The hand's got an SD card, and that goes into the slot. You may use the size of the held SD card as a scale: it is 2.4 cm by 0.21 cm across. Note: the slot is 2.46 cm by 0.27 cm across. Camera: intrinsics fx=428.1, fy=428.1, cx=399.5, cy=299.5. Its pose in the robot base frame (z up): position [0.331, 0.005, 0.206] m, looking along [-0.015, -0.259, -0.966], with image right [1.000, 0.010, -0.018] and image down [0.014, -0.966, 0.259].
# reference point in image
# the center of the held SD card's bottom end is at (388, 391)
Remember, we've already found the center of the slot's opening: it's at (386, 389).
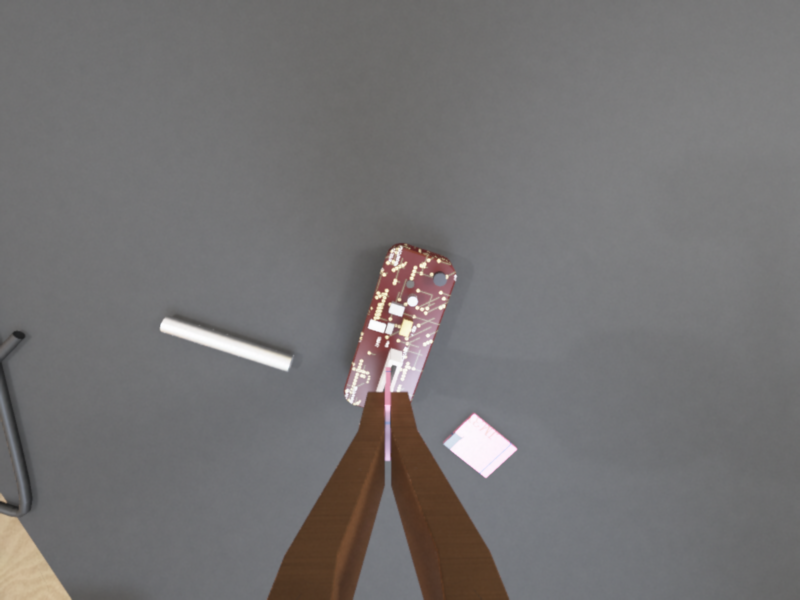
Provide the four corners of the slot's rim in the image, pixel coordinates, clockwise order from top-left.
(391, 364), (397, 365), (381, 413), (375, 411)
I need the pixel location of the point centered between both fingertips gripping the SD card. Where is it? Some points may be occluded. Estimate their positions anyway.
(387, 416)
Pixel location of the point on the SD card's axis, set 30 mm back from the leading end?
(387, 430)
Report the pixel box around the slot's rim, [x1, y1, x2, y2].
[375, 364, 397, 413]
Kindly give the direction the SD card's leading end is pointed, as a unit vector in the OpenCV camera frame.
[-0.02, -0.30, 0.96]
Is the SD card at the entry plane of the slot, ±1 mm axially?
yes
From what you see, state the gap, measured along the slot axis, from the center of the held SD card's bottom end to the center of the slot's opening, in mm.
0.6 mm
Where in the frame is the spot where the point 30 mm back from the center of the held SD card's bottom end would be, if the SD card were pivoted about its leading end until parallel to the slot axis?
(384, 428)
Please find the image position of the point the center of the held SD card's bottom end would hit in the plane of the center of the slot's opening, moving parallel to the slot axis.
(388, 390)
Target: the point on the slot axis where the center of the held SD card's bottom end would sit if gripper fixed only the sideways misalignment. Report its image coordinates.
(386, 389)
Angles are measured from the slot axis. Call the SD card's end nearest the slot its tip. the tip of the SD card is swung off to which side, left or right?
left
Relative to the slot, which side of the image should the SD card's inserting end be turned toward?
Right
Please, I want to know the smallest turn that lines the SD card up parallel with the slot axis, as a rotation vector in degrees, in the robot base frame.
[-2, -2, 0]
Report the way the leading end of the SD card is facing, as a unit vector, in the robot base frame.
[-0.04, 0.04, -1.00]
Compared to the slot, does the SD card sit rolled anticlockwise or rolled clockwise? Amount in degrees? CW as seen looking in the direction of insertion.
anticlockwise, 17.5 deg
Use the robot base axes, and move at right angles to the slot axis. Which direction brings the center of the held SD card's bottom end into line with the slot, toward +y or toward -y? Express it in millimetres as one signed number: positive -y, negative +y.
-0.6
